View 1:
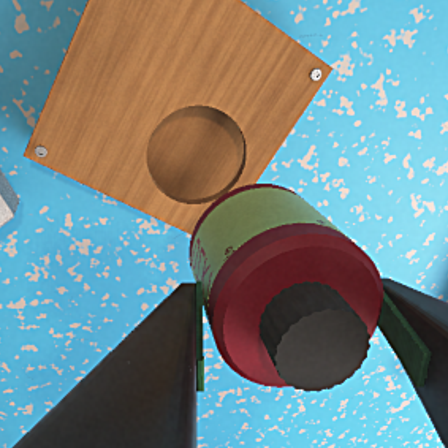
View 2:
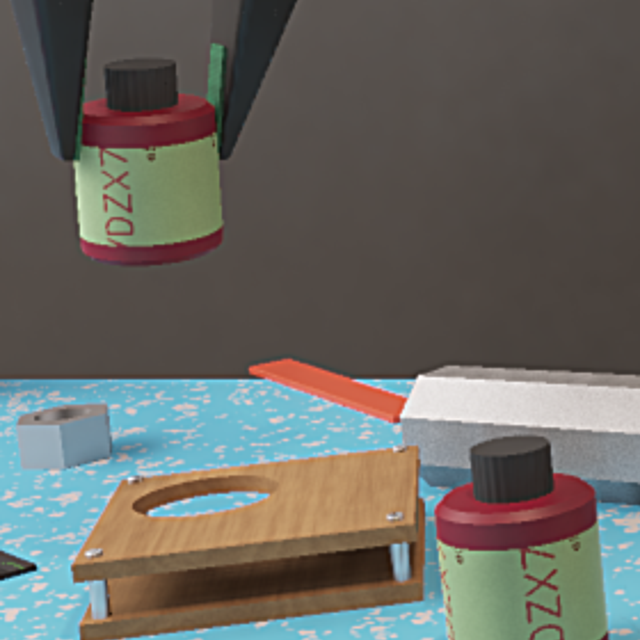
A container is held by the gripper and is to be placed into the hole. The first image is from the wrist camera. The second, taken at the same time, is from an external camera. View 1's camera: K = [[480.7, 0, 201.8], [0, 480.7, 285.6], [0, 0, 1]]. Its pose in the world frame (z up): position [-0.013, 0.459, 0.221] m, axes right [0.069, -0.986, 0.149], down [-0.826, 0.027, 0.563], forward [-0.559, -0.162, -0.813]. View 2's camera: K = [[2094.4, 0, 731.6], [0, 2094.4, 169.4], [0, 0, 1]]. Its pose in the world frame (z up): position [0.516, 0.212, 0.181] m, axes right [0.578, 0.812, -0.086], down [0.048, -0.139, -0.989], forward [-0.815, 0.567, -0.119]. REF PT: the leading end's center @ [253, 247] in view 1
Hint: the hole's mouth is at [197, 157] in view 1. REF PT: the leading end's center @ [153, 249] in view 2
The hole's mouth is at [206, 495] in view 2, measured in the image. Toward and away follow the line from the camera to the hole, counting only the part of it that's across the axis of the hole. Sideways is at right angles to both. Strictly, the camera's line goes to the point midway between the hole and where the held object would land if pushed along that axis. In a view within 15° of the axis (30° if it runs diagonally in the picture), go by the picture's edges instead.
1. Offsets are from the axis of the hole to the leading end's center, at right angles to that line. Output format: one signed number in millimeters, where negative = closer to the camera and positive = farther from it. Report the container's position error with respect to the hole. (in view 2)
-1.5

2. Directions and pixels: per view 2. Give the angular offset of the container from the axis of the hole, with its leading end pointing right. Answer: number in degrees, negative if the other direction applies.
-2

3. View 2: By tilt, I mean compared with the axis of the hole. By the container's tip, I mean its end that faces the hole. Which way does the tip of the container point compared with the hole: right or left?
Left

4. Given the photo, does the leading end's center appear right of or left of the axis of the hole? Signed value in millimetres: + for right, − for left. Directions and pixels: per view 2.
-6.6

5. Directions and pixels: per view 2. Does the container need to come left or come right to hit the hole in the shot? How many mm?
Right, 6.6 mm

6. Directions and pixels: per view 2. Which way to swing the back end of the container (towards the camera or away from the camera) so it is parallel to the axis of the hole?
Away

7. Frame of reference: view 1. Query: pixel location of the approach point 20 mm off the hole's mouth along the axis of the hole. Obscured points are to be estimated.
[204, 175]

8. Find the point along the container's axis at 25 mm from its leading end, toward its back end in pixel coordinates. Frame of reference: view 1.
[278, 284]

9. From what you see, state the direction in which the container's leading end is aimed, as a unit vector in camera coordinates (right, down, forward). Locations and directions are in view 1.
[-0.16, -0.45, 0.88]

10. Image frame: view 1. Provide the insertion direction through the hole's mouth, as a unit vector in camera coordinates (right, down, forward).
[-0.15, -0.56, 0.81]

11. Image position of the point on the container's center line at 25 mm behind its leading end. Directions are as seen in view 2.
[147, 166]

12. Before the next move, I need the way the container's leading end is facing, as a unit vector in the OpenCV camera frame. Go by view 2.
[0.01, 0.97, 0.22]

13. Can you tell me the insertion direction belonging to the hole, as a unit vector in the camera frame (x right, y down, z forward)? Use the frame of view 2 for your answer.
[0.09, 0.99, 0.12]

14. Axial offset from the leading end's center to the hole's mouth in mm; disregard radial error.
75.9 mm

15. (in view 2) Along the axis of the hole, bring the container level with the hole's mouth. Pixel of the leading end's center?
[183, 500]

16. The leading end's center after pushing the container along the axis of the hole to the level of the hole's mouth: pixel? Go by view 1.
[212, 159]

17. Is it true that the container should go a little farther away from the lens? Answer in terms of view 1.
No

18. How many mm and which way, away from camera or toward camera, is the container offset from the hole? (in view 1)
3.7 mm away from the camera.
